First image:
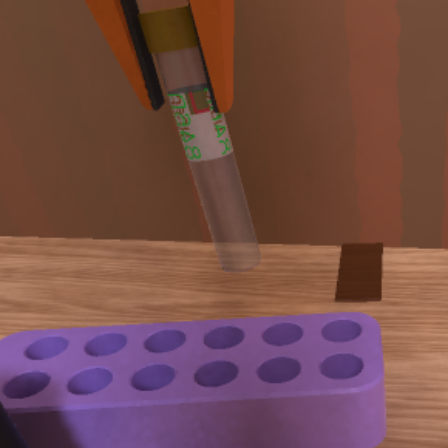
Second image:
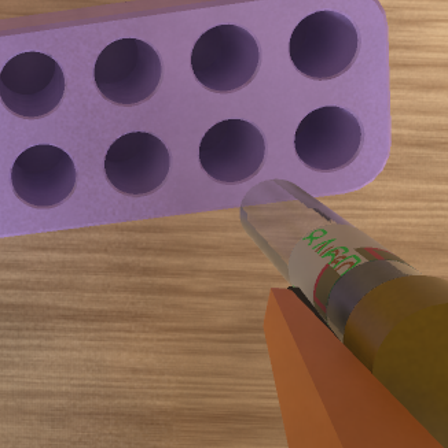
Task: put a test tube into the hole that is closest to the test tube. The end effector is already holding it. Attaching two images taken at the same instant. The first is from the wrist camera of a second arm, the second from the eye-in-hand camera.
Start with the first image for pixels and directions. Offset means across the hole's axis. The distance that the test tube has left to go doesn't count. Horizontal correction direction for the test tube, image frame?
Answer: right

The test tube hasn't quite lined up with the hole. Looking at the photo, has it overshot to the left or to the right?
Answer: It has overshot to the left.

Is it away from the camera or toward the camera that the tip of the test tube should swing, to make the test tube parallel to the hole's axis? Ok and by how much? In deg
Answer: away, 7°

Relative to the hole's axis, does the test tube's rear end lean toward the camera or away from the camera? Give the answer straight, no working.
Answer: away

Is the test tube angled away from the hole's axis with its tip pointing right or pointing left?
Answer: right

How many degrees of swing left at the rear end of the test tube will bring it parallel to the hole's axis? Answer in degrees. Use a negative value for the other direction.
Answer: -4

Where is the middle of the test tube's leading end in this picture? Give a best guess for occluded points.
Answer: (242, 265)

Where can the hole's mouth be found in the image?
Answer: (279, 368)

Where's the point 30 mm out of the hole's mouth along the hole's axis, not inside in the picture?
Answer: (264, 295)

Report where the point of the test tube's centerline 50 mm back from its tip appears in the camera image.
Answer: (189, 81)

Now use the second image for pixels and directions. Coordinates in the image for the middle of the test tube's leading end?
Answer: (273, 211)

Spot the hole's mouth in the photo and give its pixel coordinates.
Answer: (232, 151)

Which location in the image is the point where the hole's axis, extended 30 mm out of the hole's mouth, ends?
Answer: (279, 190)

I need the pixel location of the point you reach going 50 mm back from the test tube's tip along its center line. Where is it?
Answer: (387, 316)

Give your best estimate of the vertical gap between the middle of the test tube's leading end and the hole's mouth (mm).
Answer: 41 mm

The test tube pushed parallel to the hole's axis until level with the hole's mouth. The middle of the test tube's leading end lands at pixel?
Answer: (210, 153)

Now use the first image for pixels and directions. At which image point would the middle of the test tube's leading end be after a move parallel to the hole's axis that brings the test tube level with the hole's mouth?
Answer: (264, 369)

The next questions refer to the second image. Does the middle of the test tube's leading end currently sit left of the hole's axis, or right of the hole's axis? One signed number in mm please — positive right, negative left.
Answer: -5

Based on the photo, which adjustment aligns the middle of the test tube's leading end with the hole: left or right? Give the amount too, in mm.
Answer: right, 5 mm
